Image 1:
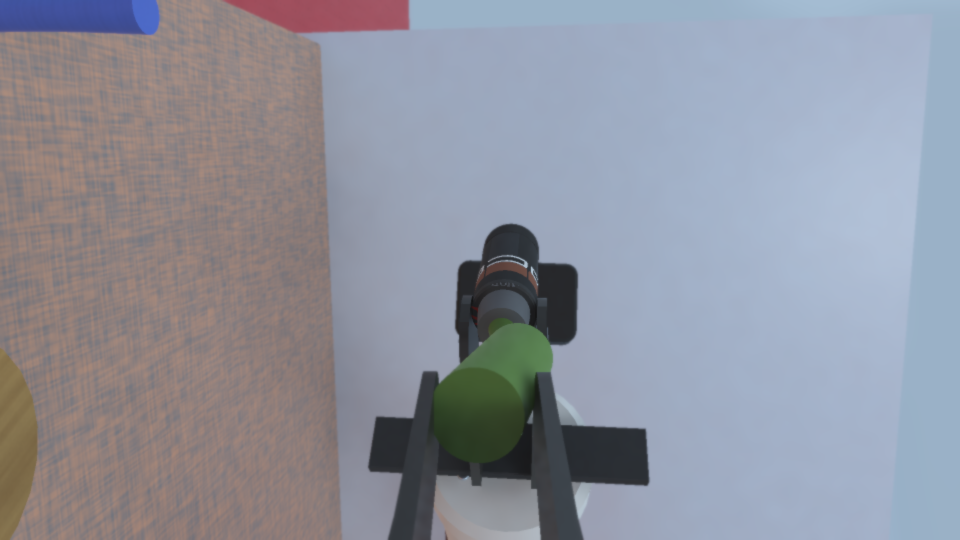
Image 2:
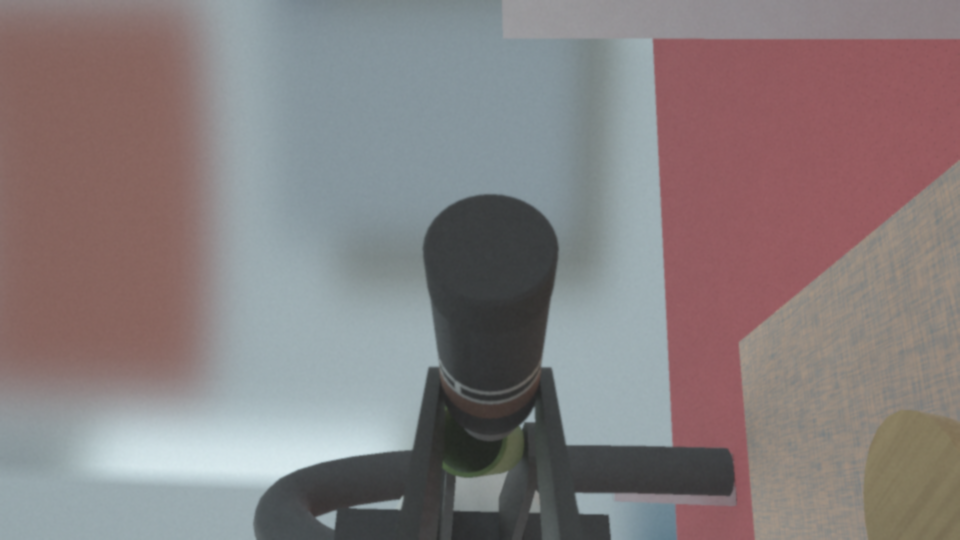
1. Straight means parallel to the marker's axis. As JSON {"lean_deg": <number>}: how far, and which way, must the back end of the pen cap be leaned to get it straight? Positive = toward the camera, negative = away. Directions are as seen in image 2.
{"lean_deg": 18}

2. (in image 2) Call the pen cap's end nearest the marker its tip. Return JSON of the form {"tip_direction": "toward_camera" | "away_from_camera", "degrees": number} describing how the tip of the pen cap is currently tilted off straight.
{"tip_direction": "toward_camera", "degrees": 18}

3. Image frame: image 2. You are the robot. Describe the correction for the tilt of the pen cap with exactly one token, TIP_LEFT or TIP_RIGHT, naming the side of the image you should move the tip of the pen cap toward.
TIP_RIGHT

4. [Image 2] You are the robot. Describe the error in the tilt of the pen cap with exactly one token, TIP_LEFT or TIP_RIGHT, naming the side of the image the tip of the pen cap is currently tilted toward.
TIP_LEFT

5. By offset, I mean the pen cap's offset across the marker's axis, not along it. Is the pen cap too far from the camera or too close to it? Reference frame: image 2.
Too close to the camera, by 1.6 mm.

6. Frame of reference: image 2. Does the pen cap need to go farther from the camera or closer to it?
Farther from the camera, by 1.6 mm.

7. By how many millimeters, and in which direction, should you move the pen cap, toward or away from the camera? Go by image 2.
1.6 mm away from the camera

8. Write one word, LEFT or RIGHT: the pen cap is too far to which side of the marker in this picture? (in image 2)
LEFT

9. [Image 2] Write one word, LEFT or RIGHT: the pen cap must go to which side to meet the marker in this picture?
RIGHT
